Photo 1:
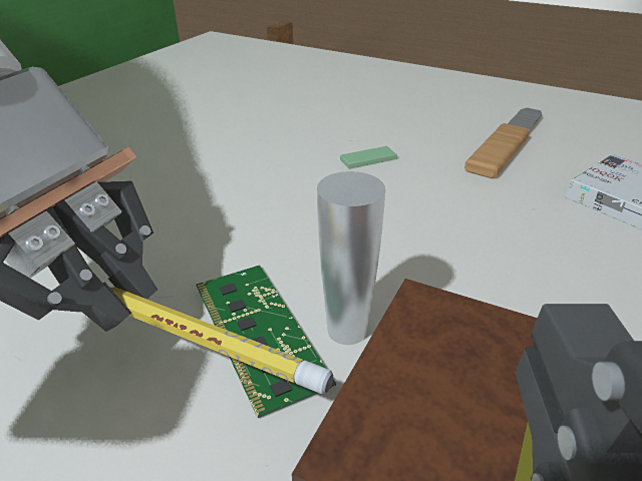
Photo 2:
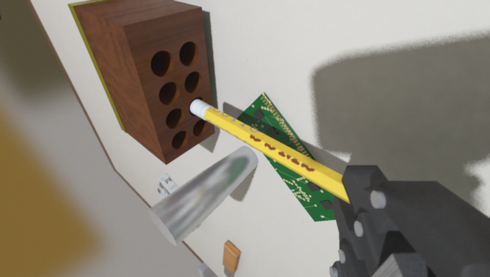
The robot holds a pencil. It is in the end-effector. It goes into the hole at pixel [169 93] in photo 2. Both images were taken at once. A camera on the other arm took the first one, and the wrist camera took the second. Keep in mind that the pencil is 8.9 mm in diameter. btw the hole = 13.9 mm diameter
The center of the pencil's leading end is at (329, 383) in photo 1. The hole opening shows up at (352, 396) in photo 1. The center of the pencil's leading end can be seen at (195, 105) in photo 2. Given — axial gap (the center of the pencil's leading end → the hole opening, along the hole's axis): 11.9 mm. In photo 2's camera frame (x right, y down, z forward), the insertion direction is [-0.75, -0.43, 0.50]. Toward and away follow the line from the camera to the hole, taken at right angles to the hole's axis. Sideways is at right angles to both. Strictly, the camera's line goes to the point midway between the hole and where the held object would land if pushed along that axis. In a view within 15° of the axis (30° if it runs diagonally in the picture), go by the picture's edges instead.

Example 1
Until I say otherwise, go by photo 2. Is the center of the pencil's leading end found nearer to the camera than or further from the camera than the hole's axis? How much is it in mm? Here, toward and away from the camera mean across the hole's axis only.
10.3 mm further

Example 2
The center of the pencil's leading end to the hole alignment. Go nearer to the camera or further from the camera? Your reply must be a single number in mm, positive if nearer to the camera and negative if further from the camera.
10.3

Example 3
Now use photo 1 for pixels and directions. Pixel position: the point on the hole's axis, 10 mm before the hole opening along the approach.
(325, 385)

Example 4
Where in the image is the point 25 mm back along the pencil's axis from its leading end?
(269, 359)

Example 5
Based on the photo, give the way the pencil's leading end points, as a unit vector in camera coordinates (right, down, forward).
[0.89, 0.25, -0.37]

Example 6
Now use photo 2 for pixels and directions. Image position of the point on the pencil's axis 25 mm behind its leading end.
(225, 122)

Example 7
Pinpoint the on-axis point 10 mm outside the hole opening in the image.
(180, 99)

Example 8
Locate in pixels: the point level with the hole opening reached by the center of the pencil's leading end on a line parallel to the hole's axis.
(182, 98)

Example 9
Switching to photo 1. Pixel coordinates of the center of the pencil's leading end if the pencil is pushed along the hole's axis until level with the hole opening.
(359, 395)
